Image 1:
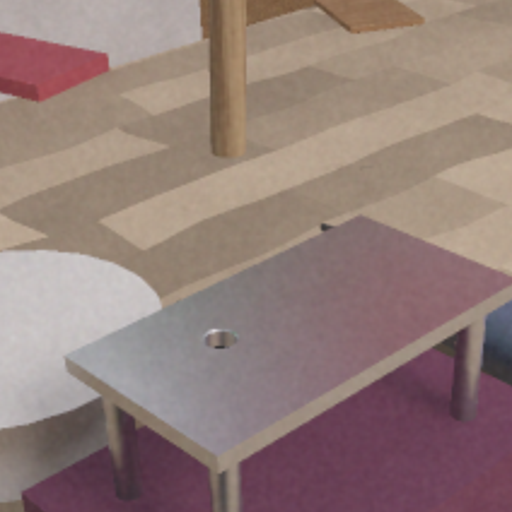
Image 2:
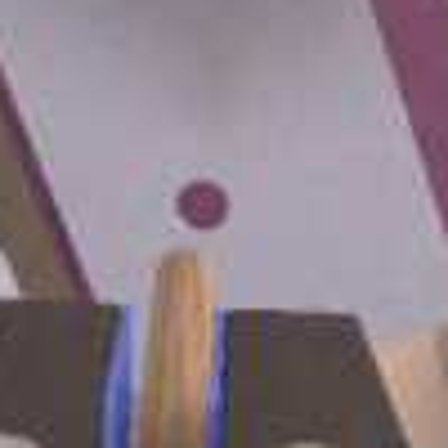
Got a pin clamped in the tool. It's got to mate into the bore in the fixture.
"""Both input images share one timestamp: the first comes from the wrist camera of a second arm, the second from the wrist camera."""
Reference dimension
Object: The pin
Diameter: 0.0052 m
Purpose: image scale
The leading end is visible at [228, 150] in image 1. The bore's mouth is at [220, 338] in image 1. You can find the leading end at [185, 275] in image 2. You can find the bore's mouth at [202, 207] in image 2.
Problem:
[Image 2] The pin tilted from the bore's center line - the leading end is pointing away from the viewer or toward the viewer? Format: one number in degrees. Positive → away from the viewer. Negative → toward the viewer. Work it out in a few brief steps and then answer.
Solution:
If it were straight, the pin would be seen about 19° from end-on
It's seen about 17° from end-on
Its tail end leans 19 - 17 = 2° toward the viewer, so its leading end points away from the viewer
Final answer: 2
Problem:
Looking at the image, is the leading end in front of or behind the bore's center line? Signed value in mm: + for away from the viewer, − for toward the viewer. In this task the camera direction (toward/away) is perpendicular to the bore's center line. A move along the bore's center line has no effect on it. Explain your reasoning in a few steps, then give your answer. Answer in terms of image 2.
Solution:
Image 2: leading end at [185, 275], bore at [202, 207]
Image 1: leading end at [228, 150], bore at [220, 338]
Let g be the gap along the axis, d the offset away from image 2's camera, and s the offset to the right in image 2
s ≈ -0.9 mm
In image 2 it looks 6.3 mm out along the axis: 0.3 g + 0.95 d + 0.01 s = 6.3
In image 1 it looks 28.0 mm out along the axis: 0.85 g - 0.12 d - 0.52 s = 28.0
Solving: g = 31.9 mm, d = -3.4 mm
Final answer: -3.4
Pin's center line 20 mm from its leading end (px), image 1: [227, 15]
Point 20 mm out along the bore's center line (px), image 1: [213, 229]
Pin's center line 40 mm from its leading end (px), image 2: [170, 439]
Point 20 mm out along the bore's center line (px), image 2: [195, 268]
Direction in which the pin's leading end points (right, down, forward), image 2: [-0.03, -0.36, 0.93]
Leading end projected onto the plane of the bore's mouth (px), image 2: [197, 176]
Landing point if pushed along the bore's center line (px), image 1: [238, 332]
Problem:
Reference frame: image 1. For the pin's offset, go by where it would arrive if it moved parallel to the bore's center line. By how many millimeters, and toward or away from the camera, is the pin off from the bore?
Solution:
1.6 mm away from the camera.
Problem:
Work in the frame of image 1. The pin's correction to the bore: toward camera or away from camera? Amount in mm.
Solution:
Toward camera, 1.6 mm.
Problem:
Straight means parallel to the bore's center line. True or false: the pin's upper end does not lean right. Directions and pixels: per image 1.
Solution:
false
